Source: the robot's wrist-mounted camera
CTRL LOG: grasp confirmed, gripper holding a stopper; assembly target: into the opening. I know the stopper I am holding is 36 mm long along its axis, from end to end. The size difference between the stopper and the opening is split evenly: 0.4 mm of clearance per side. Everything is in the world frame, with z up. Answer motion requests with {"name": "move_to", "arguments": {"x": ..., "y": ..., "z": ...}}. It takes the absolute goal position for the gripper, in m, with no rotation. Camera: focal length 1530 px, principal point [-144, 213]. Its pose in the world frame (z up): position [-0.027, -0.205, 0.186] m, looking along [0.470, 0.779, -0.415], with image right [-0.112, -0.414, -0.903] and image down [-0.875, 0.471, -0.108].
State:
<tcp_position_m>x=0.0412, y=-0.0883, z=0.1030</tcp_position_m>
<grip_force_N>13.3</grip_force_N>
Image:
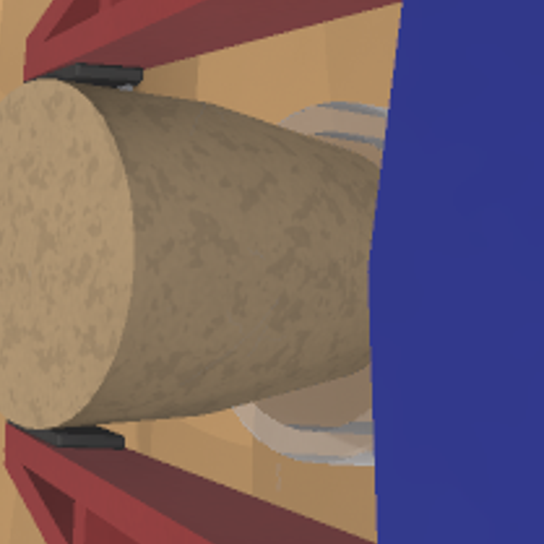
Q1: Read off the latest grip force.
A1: 13.3 N
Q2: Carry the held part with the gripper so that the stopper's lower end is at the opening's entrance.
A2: {"name": "move_to", "arguments": {"x": 0.0412, "y": -0.0844, "z": 0.1015}}
